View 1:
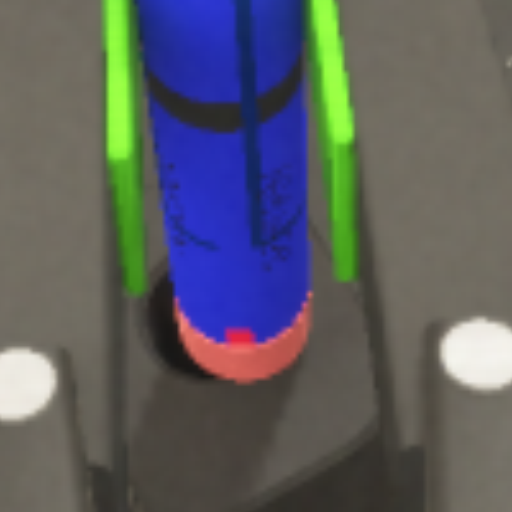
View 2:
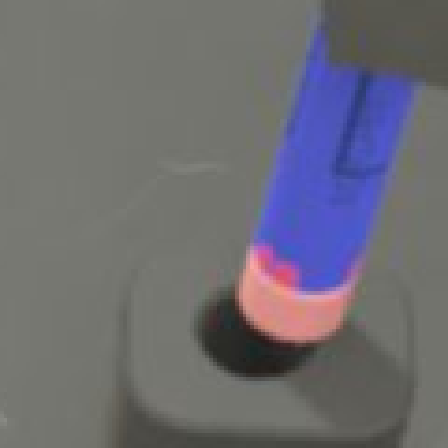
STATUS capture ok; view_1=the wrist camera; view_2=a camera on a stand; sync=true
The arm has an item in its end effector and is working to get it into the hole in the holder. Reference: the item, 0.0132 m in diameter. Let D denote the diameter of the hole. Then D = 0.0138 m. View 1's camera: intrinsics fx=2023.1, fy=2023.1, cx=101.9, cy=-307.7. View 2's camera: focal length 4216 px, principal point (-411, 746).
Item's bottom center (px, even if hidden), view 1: (244, 320)
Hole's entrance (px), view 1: (211, 309)
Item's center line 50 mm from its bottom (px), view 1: (224, 67)
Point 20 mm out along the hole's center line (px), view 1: (180, 216)
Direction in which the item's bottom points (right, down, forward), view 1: [0.09, 0.65, 0.76]
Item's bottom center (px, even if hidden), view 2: (290, 307)
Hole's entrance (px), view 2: (256, 331)
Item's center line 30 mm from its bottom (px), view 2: (342, 135)
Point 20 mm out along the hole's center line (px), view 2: (277, 228)
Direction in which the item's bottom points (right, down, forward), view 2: [-0.07, 0.60, 0.80]
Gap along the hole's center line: 2 mm
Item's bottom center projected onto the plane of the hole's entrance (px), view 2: (287, 319)
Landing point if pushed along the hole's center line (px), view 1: (247, 331)
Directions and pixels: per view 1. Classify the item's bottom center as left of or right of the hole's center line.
Right
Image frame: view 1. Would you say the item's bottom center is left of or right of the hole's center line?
Right
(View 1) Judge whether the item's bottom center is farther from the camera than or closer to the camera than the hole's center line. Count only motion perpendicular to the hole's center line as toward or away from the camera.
Closer
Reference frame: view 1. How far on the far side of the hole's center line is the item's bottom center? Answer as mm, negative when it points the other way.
-3
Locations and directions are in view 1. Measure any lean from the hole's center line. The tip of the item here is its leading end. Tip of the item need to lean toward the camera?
Yes
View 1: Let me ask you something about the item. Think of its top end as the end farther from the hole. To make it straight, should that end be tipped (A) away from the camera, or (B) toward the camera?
A
